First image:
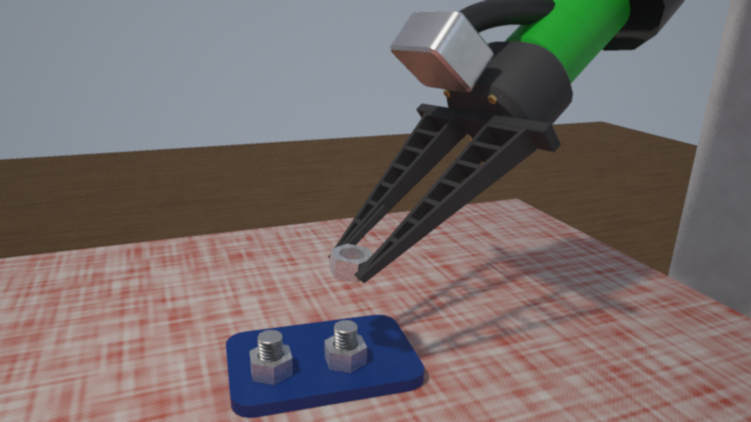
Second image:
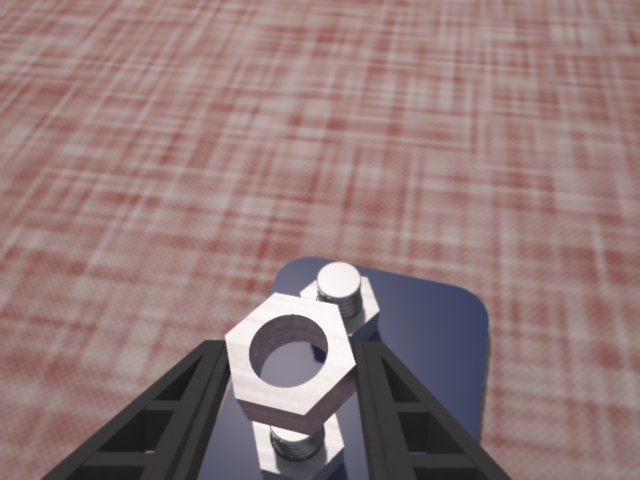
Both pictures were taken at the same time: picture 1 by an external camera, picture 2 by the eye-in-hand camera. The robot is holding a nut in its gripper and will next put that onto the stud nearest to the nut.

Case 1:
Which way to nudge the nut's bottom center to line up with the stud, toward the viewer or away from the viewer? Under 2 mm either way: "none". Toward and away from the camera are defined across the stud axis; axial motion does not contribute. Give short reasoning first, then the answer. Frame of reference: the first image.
The first image: bottom at [350, 272], stud at [345, 325]
The second image: bottom at [296, 375], stud at [294, 415]
Let g be the gap along the axis, d the offset away from the first image's camera, and s the offset to the right in the first image
s ≈ 2.2 mm
In the first image it looks 25.8 mm out along the axis: 0.85 g + 0.52 d = 25.8
In the second image it looks 6.6 mm out along the axis: 0.39 g - 0.61 d - 0.69 s = 6.6
Solving: g = 27.7 mm, d = 4.4 mm
So: Toward
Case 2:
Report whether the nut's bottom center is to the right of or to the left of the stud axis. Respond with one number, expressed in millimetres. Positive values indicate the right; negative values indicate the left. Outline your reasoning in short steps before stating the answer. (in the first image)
Bottom at [350, 272], stud at [345, 325]
Gap along the axis ≈ 27.7 mm
Pushed straight on, it lands at [350, 321]
Its miss has a component of 4.4 px to the right
Scale that way ≈ 1.99 px/mm
Offset = 4.4 / 1.99 = 2.2 mm
So: 2.2
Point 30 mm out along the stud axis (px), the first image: [346, 271]
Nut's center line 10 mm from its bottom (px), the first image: [352, 253]
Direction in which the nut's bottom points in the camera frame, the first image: [-0.09, 0.92, 0.37]
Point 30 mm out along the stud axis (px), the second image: [282, 348]
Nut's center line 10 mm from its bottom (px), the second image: [288, 350]
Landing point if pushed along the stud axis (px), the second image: [305, 434]
